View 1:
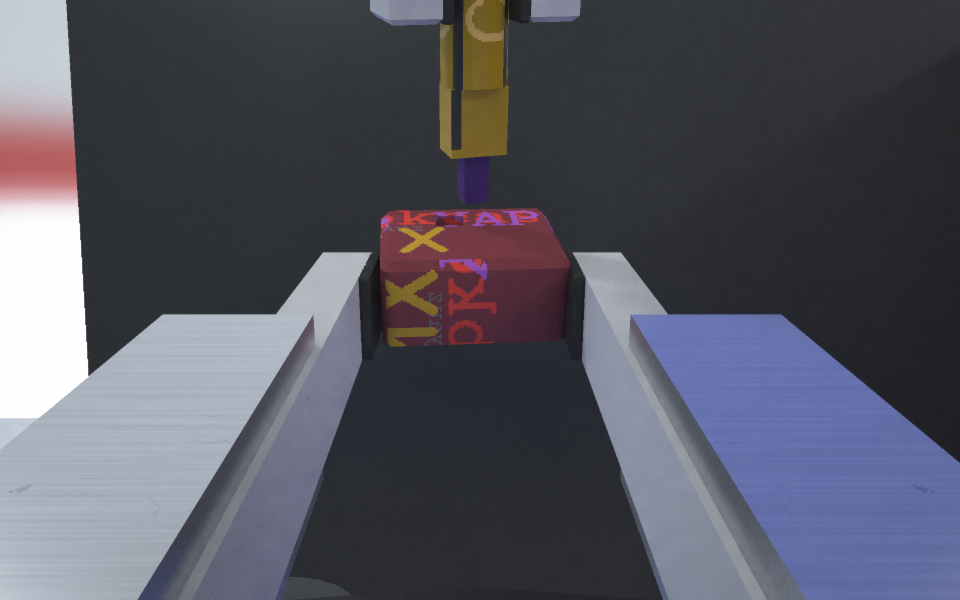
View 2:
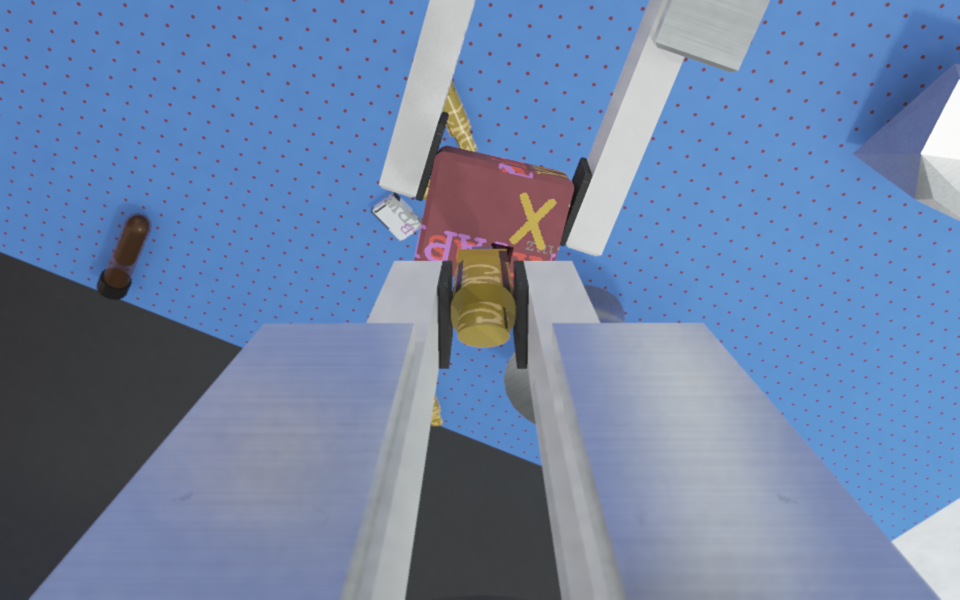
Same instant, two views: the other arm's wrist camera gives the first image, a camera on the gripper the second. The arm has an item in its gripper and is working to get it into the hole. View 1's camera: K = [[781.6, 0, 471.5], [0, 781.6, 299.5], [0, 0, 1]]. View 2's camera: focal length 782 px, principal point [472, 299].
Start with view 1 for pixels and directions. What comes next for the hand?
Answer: Twist the item 13° clockwise, as seen from its tail end. Shift the item 4.4 mm left. Then guide it straight in.
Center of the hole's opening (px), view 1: [449, 220]
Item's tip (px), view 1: [472, 199]
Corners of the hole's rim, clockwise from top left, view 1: [435, 216], [462, 215], [464, 225], [436, 225]
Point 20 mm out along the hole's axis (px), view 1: [449, 118]
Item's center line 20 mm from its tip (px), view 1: [473, 95]
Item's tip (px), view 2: [482, 256]
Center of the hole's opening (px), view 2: [500, 255]
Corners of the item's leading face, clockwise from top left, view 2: [471, 246], [492, 246], [492, 266], [472, 266]
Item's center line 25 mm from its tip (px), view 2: [482, 284]
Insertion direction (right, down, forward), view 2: [0.01, -0.29, 0.96]
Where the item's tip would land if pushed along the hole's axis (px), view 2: [482, 252]
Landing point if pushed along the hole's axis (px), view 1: [472, 220]
